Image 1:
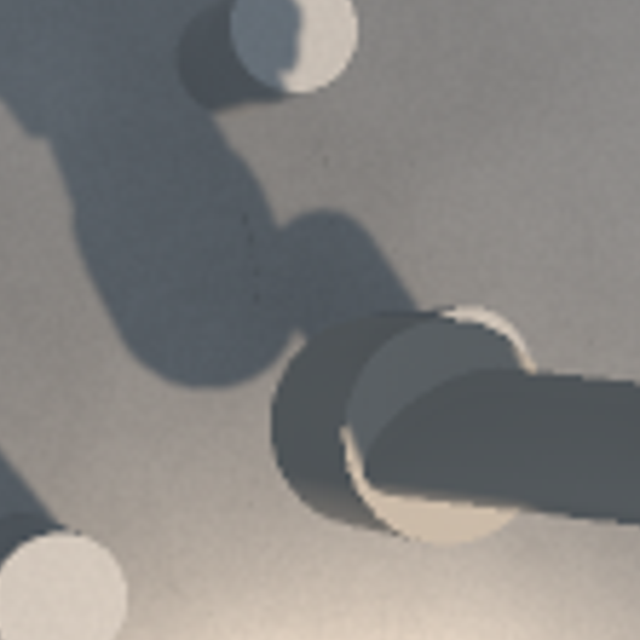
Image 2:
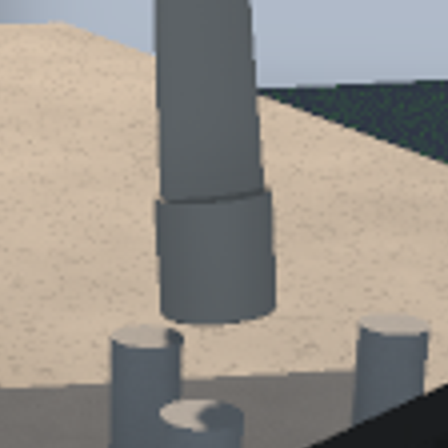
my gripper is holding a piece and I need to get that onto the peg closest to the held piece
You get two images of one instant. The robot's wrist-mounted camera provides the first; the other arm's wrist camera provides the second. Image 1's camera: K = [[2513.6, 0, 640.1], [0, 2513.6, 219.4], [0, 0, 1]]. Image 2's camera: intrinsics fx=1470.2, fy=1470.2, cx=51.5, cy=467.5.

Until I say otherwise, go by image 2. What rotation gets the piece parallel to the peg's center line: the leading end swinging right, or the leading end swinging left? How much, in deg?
Left, 6°

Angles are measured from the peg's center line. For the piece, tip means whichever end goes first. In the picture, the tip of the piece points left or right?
right

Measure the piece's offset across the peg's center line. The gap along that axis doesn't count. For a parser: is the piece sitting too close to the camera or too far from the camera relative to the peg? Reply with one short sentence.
It is too far from the camera.

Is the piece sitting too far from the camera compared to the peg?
Yes

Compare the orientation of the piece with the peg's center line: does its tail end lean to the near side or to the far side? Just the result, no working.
Far side

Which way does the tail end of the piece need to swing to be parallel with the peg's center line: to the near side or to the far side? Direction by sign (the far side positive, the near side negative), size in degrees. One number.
-2

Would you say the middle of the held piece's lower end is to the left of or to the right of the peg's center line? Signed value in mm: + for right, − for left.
11

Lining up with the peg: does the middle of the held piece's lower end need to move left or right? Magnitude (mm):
Left, 11 mm
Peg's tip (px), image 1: (469, 371)
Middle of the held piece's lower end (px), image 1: (368, 421)
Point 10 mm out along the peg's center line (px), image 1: (502, 372)
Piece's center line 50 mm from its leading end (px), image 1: (619, 450)
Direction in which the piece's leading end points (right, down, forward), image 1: [-0.45, 0.03, 0.89]
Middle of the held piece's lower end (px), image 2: (218, 310)
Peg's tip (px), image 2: (147, 335)
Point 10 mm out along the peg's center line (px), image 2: (148, 275)
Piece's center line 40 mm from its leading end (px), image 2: (204, 51)
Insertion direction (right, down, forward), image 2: [0.00, 0.92, 0.40]
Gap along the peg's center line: 4 mm
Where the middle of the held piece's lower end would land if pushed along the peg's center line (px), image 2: (217, 334)
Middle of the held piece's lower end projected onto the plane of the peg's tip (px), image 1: (357, 420)
